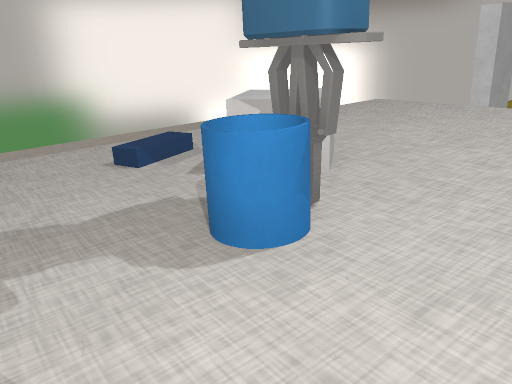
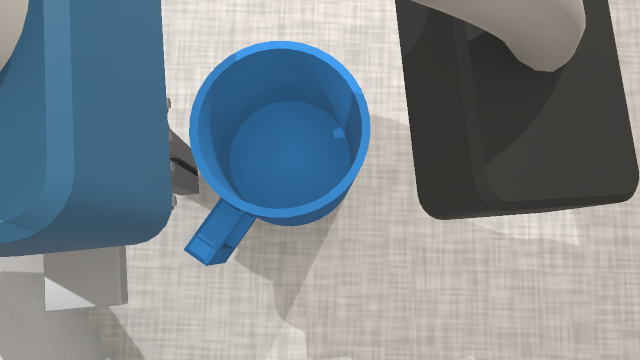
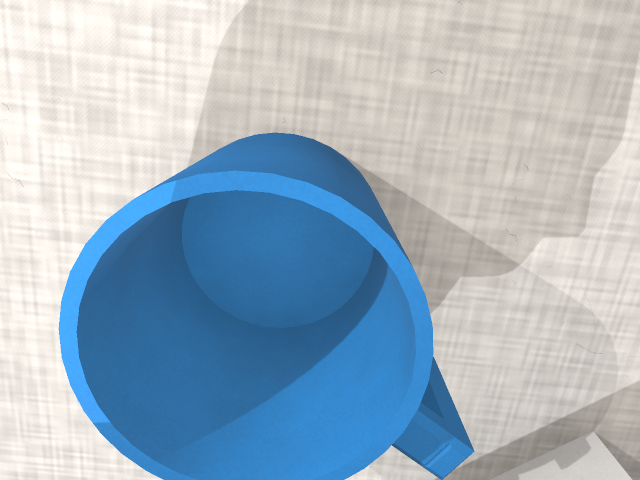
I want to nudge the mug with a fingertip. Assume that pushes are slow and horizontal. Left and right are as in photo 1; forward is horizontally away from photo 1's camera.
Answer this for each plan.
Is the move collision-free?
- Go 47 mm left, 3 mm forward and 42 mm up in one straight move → No.
